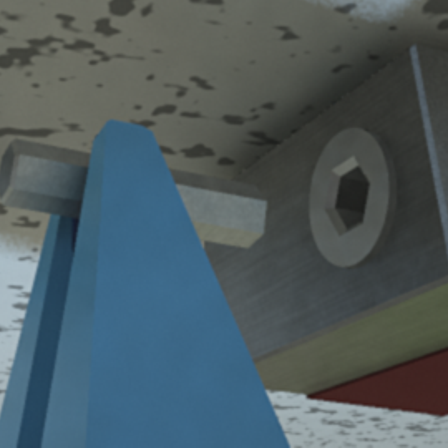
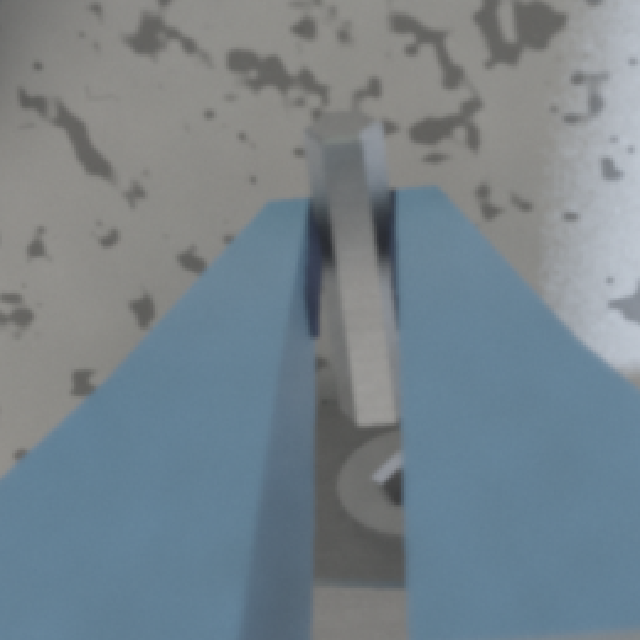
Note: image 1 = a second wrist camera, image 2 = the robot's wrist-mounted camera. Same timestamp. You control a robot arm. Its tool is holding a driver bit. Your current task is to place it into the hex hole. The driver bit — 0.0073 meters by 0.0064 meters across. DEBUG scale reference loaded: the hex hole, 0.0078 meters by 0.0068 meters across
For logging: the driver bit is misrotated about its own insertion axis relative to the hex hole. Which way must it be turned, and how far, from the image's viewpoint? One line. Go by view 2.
clockwise 9 degrees
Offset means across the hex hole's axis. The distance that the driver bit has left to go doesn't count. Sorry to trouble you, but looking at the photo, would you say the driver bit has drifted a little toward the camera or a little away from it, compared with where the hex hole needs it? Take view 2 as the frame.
toward
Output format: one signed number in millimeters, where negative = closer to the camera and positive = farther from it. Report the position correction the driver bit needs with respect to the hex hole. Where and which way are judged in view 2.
3.2
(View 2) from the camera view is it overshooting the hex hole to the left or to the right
to the left
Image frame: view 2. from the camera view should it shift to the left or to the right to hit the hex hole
to the right
